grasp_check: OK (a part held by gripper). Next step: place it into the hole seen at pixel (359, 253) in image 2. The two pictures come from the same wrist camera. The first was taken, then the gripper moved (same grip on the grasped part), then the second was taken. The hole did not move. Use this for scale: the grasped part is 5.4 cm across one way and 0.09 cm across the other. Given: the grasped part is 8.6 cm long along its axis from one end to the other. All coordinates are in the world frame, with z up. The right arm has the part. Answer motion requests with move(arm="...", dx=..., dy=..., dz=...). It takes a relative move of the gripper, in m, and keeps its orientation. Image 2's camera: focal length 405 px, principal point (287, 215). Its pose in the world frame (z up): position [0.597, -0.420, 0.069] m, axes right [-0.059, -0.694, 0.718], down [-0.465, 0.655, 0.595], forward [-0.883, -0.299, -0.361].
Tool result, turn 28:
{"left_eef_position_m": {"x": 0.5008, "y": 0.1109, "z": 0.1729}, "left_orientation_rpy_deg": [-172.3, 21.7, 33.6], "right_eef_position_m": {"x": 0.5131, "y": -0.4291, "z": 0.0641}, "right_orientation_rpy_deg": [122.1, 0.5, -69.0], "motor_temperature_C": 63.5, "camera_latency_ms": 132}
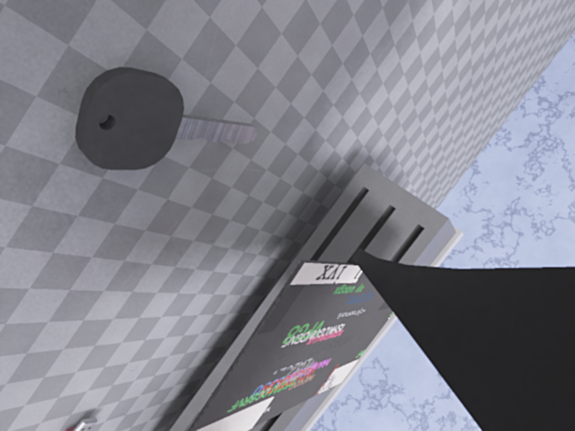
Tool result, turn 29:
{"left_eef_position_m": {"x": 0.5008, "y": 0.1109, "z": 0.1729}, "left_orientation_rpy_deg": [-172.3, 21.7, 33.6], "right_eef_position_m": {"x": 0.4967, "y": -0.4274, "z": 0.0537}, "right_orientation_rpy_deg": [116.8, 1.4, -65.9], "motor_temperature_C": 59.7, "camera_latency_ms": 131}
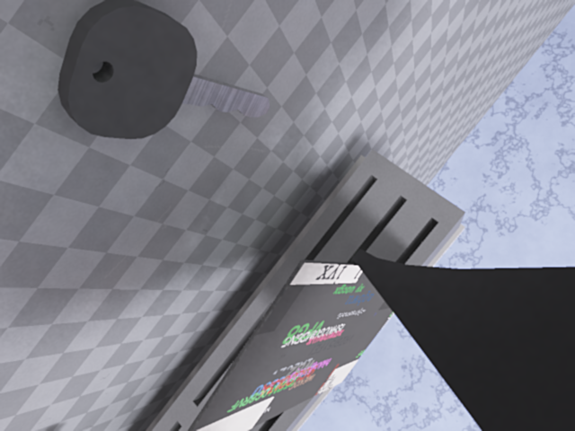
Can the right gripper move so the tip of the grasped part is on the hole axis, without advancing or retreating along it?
move(arm="right", dx=0.0064, dy=-0.0144, dz=-0.0244)

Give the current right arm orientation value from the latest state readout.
[116.8, 1.4, -65.9]

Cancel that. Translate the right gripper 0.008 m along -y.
move(arm="right", dx=0.0000, dy=-0.0080, dz=0.0000)
